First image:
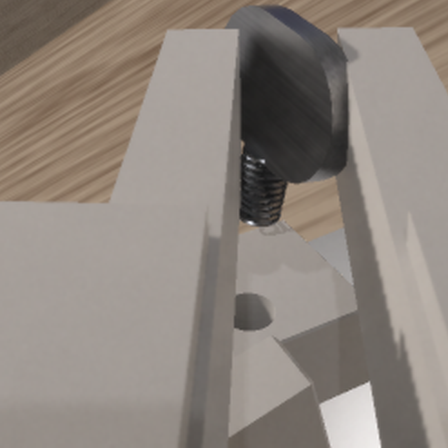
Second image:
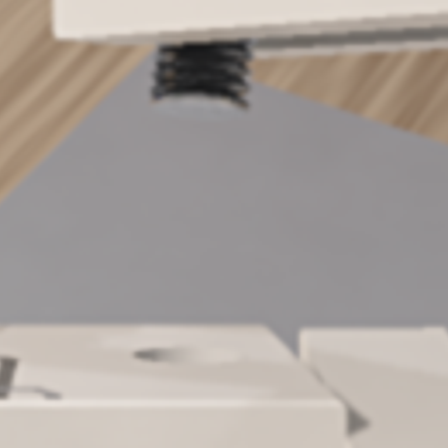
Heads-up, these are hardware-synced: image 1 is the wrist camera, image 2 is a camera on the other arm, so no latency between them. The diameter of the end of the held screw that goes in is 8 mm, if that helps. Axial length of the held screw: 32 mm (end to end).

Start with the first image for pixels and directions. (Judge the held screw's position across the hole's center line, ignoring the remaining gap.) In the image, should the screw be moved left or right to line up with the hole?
Left
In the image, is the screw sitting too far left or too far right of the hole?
Right
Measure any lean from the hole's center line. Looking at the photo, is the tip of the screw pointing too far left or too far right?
It's pointing too far left.
